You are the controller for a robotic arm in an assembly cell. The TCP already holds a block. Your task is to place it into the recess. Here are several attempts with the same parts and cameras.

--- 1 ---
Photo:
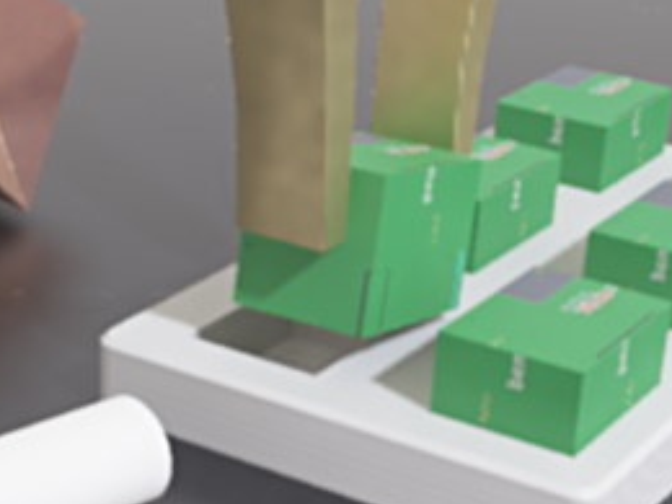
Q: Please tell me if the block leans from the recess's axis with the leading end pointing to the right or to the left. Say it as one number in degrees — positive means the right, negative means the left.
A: -4

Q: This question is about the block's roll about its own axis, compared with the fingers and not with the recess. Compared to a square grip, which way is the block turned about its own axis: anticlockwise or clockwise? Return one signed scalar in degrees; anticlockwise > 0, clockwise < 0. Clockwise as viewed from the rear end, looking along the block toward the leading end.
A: 0

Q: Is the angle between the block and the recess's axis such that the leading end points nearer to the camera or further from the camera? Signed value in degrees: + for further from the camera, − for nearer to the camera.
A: -10
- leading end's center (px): (348, 306)
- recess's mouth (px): (305, 323)
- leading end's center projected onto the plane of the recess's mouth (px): (345, 336)
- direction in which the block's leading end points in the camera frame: [-0.13, 0.95, 0.29]

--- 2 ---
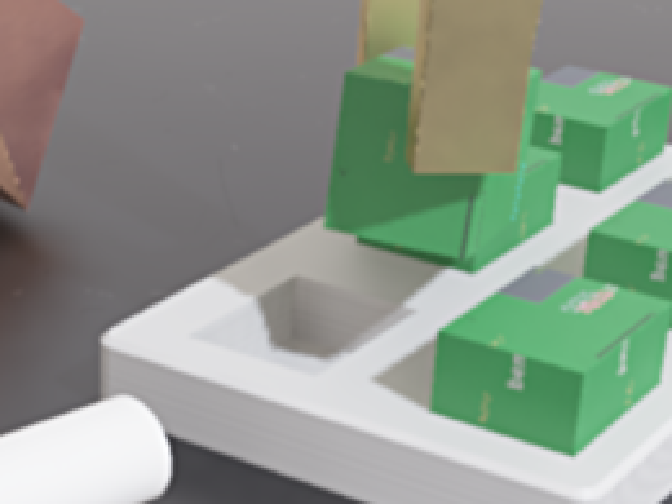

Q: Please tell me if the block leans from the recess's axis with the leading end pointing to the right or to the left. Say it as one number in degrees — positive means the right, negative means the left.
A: -4

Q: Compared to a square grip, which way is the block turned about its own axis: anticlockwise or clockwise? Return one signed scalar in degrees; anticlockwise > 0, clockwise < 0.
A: -28

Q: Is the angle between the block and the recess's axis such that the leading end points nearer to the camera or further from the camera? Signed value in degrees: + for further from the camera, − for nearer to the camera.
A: -6
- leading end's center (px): (422, 223)
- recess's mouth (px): (305, 323)
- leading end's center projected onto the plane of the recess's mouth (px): (414, 311)
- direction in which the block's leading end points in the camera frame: [-0.12, 0.93, 0.36]

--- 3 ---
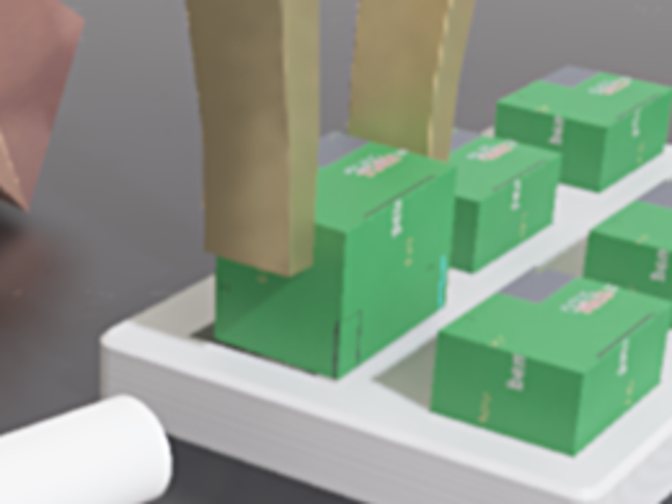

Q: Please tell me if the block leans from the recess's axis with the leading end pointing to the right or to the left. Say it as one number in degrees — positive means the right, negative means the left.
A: 1

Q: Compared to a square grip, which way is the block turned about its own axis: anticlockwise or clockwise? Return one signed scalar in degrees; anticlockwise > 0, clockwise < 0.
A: 0

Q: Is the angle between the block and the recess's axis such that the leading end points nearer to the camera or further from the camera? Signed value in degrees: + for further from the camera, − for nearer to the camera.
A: 3
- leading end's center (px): (332, 322)
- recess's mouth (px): (305, 323)
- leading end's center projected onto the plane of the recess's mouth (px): (331, 331)
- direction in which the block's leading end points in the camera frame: [-0.02, 0.87, 0.50]

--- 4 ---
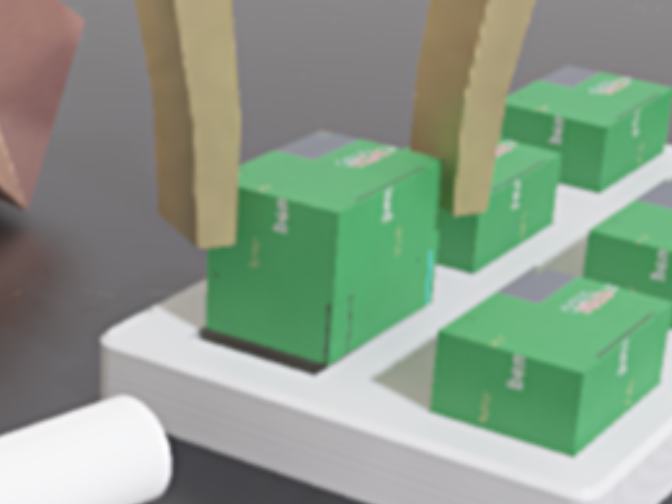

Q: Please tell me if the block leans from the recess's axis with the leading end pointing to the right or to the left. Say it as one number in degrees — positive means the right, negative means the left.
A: 0

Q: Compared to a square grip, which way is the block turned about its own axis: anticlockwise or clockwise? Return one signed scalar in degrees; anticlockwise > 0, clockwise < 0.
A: 31

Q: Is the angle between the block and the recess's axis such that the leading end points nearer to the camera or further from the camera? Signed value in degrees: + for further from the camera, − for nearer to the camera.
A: -1
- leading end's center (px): (321, 315)
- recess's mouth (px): (305, 323)
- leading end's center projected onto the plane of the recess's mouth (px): (320, 321)
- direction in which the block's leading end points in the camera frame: [-0.04, 0.90, 0.44]

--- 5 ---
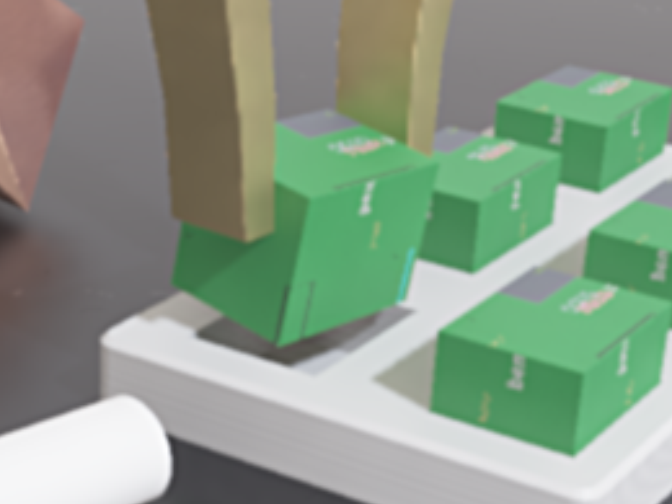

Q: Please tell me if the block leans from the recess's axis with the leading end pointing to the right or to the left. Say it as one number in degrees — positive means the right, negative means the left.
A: -8

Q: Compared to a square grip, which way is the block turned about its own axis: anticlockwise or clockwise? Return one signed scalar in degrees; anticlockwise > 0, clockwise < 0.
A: 0

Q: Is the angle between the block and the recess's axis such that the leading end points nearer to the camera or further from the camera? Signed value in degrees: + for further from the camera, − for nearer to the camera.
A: 2
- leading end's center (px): (290, 293)
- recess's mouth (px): (305, 323)
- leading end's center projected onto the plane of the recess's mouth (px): (288, 318)
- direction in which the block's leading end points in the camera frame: [-0.18, 0.86, 0.48]

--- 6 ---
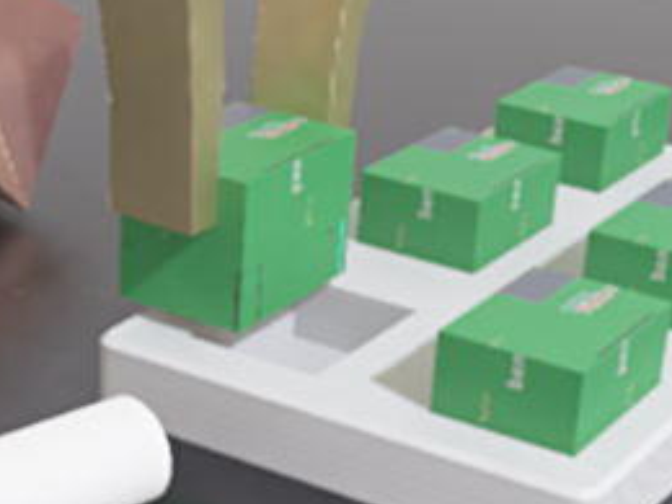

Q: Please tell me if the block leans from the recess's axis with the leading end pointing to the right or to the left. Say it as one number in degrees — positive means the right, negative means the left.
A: 0

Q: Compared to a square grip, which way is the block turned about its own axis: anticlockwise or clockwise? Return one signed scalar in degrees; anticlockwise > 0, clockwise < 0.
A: 0

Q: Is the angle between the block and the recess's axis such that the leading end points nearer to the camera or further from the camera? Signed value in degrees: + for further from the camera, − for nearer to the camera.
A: 0
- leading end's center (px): (234, 284)
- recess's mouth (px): (305, 323)
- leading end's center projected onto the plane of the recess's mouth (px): (233, 301)
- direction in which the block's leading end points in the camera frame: [-0.05, 0.89, 0.45]

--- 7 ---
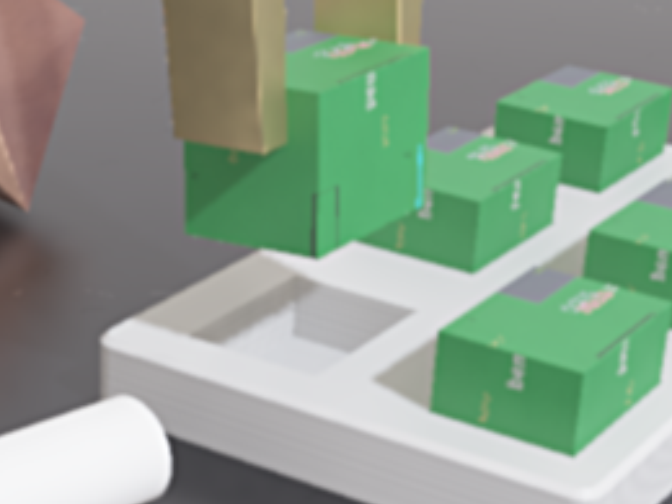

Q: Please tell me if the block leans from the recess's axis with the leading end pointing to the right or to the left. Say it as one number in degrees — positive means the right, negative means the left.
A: 3

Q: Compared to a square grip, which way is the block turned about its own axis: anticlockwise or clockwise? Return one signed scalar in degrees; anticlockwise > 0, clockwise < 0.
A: 0

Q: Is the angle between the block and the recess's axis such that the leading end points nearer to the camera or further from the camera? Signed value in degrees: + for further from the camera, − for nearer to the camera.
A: -3
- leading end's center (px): (307, 219)
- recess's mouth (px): (305, 323)
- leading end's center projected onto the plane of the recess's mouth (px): (299, 342)
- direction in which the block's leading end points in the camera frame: [0.01, 0.91, 0.41]

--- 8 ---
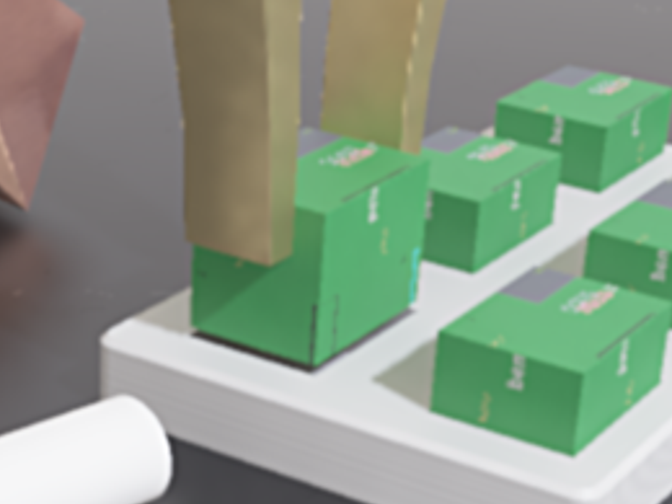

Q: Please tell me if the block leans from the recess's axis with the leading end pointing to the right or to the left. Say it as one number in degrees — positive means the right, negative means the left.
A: 0

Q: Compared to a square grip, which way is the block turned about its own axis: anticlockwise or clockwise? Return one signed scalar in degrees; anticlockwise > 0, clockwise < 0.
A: 0

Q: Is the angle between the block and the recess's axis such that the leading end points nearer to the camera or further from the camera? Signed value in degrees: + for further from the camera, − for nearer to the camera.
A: 0
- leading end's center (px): (305, 313)
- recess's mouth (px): (305, 323)
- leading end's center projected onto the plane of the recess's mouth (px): (305, 323)
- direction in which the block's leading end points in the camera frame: [-0.05, 0.89, 0.45]
